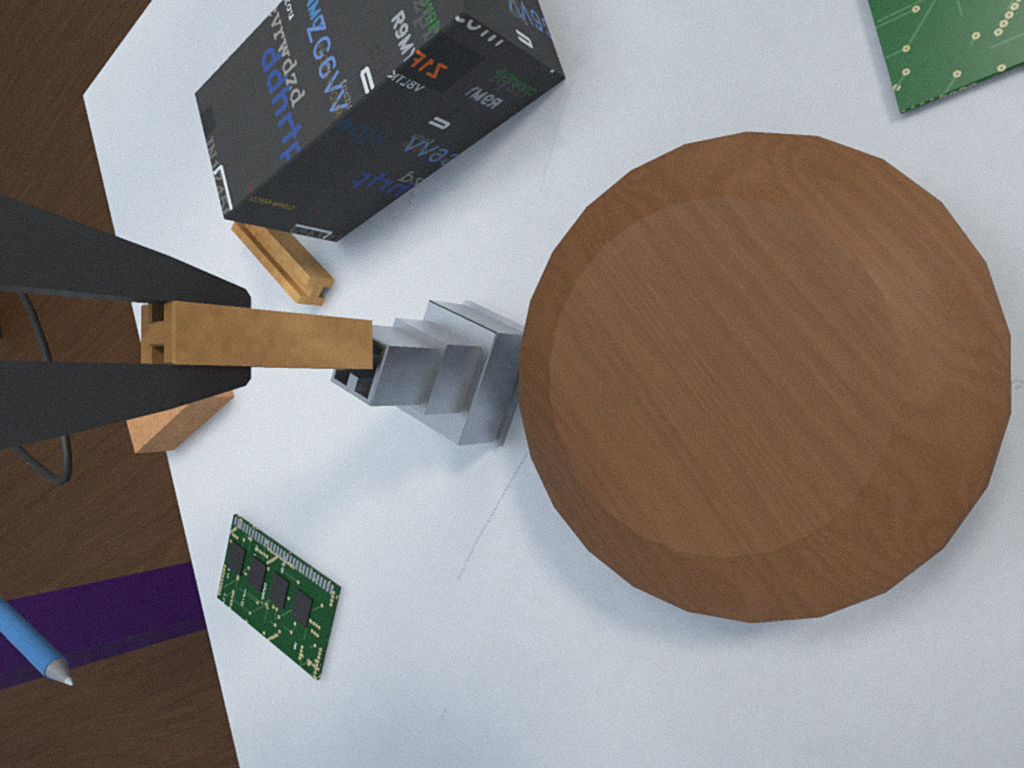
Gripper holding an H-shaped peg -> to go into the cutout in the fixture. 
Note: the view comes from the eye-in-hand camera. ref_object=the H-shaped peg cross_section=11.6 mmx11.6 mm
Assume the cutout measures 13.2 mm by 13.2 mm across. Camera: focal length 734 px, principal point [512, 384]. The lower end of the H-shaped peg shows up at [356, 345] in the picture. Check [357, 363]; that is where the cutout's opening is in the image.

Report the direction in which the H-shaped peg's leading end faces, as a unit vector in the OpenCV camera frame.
[0.58, 0.00, 0.82]
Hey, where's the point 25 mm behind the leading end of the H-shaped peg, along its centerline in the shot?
[269, 340]
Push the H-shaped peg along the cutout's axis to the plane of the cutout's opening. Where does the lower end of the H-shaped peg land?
[361, 345]
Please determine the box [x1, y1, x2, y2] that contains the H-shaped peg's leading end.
[340, 320, 373, 369]
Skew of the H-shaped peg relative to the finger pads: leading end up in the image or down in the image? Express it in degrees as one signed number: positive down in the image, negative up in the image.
0
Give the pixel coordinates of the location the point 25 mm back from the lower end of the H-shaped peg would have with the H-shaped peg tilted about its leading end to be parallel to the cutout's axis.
[269, 340]
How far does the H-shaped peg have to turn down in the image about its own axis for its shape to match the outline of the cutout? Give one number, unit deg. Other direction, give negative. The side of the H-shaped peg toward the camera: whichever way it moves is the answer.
23
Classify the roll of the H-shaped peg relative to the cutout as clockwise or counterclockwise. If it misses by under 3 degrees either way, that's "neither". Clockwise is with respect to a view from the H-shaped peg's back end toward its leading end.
counterclockwise
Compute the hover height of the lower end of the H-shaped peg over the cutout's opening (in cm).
0.2
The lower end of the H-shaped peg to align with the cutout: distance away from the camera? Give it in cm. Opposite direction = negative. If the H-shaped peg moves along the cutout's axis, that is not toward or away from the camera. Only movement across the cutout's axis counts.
0.1
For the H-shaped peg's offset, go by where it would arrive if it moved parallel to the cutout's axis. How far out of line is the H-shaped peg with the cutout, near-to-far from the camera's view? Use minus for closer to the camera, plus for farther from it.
-1 mm
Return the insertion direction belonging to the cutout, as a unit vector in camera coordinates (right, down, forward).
[0.58, 0.00, 0.82]
